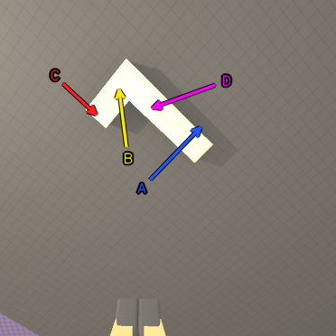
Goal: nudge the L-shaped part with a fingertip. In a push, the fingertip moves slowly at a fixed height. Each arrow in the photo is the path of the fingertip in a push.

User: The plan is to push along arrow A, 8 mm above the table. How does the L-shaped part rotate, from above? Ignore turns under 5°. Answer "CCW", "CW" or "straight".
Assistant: CCW
